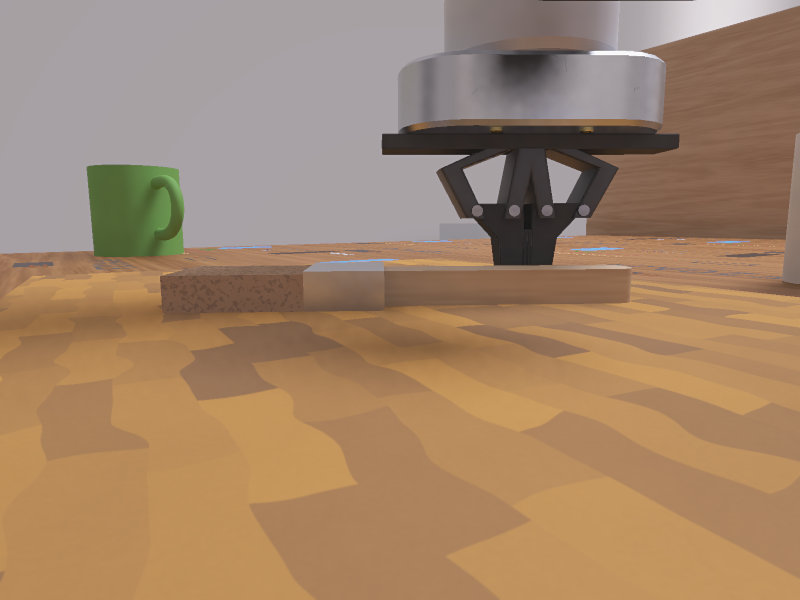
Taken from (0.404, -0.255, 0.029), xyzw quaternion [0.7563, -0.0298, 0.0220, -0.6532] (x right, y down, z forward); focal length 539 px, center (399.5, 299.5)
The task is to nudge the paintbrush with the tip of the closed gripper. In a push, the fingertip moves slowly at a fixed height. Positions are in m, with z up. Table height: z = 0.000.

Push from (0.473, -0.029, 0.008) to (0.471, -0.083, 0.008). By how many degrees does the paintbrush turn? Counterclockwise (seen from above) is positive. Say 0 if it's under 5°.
-21
